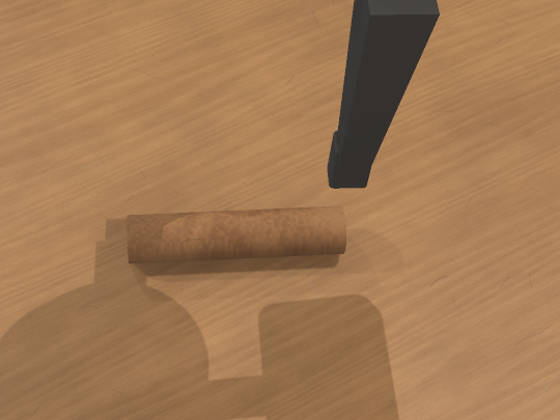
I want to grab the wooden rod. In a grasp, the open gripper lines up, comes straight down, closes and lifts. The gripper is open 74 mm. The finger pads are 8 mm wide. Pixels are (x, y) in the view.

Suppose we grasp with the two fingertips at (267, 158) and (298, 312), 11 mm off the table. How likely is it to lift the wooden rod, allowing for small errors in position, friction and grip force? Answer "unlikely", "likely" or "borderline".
borderline
